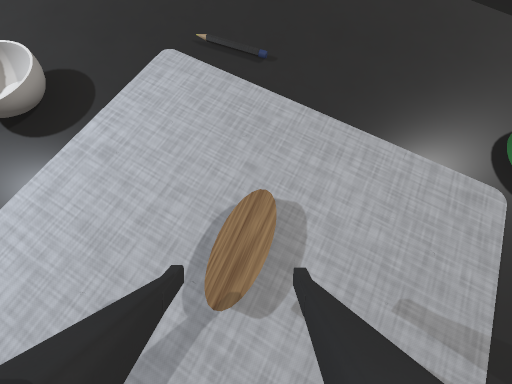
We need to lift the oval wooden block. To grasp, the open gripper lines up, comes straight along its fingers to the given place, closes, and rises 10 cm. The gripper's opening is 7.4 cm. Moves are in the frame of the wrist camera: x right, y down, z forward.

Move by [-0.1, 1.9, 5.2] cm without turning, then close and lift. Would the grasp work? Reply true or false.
true

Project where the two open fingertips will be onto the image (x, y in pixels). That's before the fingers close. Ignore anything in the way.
[204, 270] and [281, 271]

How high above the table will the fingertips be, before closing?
0.8 cm
